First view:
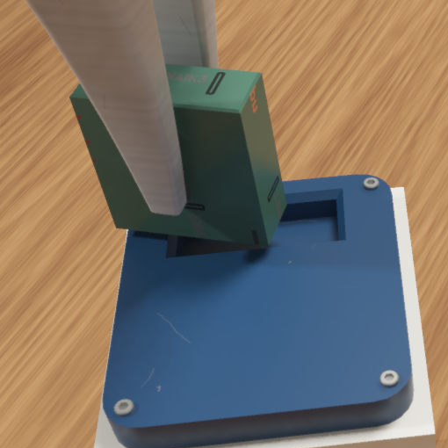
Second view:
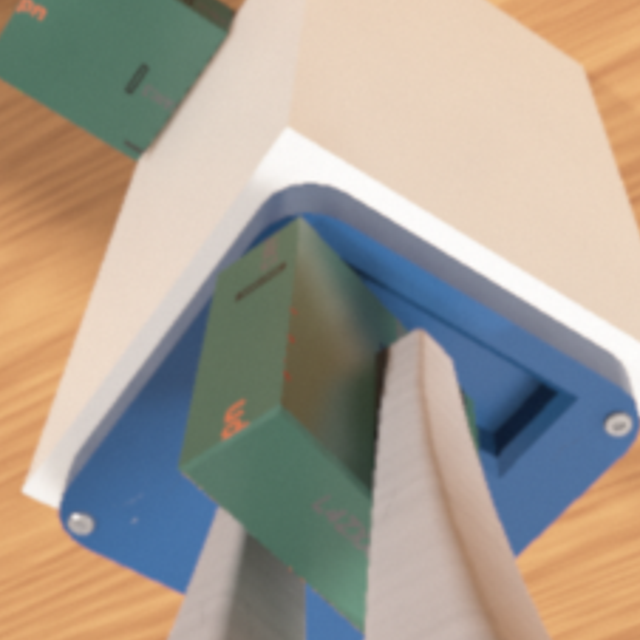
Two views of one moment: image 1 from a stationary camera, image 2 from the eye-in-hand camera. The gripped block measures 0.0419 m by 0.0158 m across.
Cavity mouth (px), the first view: (256, 222)
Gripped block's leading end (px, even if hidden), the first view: (202, 218)
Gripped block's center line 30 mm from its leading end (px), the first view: (178, 128)
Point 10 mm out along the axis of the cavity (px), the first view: (250, 194)
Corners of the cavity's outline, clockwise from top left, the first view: (178, 209), (335, 193), (338, 235), (173, 252)
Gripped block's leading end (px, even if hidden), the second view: (349, 336)
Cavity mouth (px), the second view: (420, 372)
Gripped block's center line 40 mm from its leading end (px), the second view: (342, 524)
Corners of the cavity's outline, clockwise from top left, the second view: (336, 269), (561, 400), (497, 466), (276, 344)
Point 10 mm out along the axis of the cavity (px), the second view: (422, 413)
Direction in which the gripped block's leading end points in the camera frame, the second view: [0.01, -0.52, 0.86]
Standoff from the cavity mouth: 2.6 mm
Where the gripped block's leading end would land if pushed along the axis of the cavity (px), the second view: (350, 326)
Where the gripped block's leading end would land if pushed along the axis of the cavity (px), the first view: (204, 225)
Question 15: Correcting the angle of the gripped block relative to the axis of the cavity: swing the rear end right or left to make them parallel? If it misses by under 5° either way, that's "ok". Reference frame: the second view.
ok
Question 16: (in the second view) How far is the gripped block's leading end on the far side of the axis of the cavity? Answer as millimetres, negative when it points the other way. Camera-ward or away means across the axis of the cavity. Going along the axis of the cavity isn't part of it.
-8.7
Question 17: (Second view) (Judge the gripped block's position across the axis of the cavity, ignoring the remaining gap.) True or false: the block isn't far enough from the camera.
True
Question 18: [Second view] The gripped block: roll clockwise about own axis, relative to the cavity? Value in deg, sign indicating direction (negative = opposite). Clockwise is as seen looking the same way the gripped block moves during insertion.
17
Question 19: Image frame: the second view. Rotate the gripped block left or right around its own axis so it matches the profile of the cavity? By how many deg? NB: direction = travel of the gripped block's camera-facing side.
Left, 17°
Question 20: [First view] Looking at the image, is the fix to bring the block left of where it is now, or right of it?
The fix is to bring it right.
